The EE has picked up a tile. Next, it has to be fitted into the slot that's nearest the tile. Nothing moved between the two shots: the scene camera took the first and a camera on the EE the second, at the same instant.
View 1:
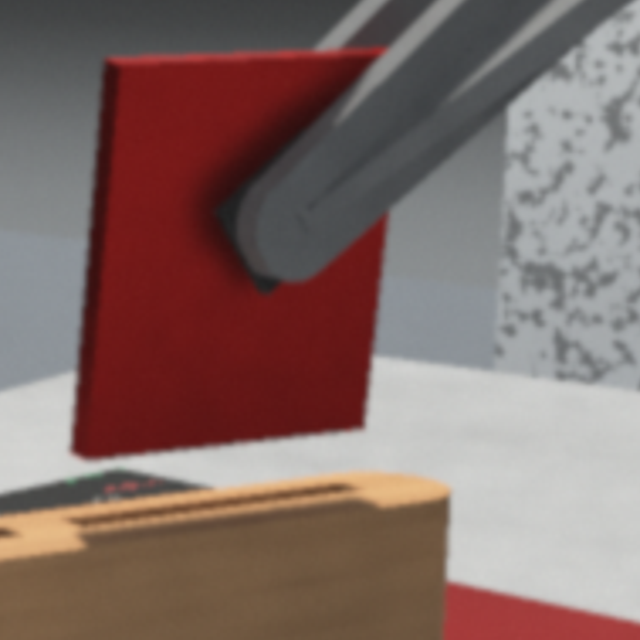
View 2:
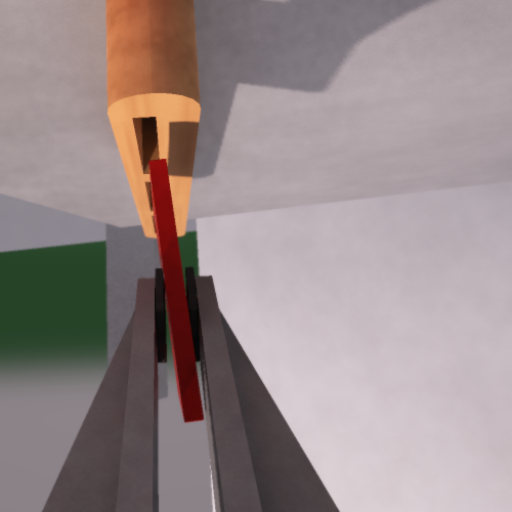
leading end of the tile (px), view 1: x=220, y=442
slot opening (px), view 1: x=216, y=504
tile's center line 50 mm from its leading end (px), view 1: x=254, y=98
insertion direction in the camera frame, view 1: [-0.03, 0.98, 0.22]
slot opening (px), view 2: x=148, y=150
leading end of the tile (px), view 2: x=158, y=185
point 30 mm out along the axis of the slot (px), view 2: x=152, y=259
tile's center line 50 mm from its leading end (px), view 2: x=185, y=379
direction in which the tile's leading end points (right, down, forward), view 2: [-0.13, -0.95, 0.28]
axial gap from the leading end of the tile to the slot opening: 10 mm
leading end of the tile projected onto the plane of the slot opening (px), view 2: x=156, y=151
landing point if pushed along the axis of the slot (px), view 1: x=218, y=508

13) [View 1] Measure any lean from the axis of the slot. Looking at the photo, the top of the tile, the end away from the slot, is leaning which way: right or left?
right

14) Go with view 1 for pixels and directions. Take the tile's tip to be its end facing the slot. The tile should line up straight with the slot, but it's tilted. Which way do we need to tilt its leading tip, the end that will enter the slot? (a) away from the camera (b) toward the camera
b

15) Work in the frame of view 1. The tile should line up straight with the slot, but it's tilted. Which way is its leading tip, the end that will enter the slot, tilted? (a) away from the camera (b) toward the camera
a

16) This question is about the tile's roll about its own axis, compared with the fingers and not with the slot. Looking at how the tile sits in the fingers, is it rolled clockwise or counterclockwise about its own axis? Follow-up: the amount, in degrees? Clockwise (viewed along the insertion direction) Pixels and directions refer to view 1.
clockwise, 1°

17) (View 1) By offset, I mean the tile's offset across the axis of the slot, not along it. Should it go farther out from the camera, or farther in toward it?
Farther out from the camera, 3 mm.

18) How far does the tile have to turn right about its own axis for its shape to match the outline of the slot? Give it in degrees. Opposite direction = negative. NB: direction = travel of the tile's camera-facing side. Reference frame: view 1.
+1
